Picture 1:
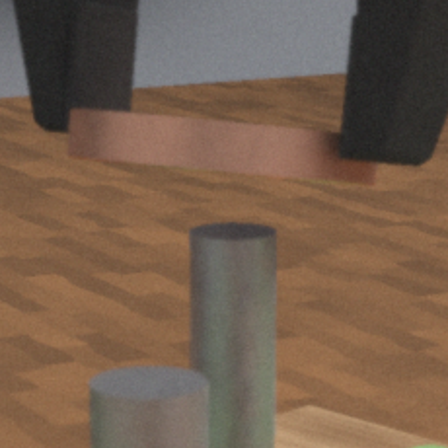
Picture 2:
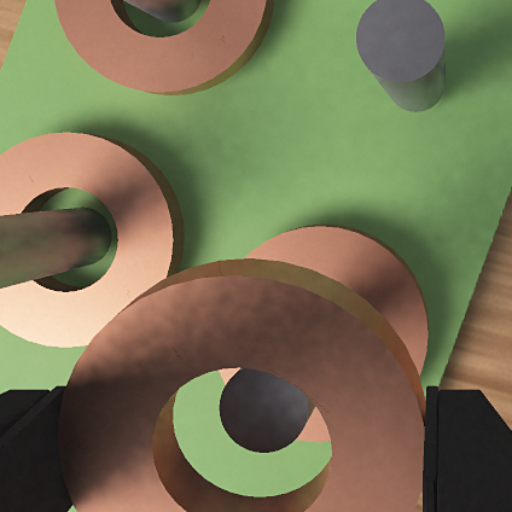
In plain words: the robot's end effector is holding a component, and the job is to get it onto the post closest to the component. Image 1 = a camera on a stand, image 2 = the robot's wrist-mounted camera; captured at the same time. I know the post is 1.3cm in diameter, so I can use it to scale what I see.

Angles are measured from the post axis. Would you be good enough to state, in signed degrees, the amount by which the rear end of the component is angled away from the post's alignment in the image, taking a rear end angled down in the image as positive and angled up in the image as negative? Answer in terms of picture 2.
+11°
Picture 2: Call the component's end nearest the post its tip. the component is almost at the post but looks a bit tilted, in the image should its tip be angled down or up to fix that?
its tip should be angled down.
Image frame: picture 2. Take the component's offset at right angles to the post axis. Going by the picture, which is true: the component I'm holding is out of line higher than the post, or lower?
higher
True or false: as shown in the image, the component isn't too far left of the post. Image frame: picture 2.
True
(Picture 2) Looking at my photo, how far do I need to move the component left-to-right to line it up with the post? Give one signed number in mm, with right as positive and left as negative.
-1 mm
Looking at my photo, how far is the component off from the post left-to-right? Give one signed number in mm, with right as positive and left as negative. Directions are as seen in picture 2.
+1 mm
